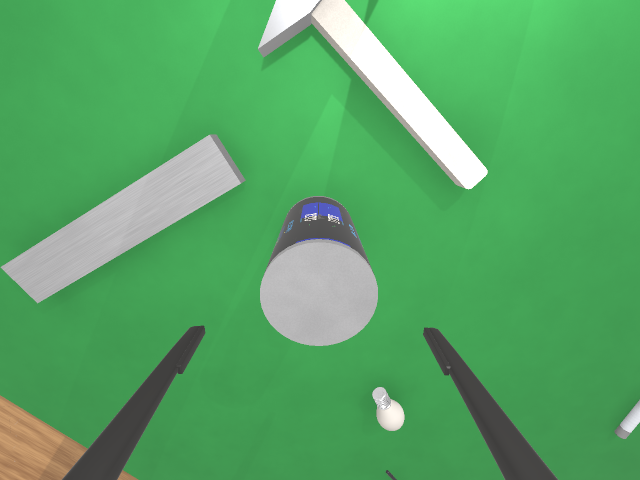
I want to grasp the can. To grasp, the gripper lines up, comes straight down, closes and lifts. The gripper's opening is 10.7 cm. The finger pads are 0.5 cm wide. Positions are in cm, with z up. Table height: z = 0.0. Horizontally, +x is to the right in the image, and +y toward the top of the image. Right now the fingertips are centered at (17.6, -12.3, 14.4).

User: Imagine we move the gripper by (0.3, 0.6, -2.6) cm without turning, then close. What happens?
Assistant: It's held firmly, and lifts cleanly.

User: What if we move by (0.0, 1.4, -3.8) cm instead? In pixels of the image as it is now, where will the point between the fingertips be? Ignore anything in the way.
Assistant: (315, 270)

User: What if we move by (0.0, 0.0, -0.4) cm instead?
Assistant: (314, 324)

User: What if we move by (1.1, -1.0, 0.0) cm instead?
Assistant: (336, 345)

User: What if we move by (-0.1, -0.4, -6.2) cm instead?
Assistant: (314, 279)
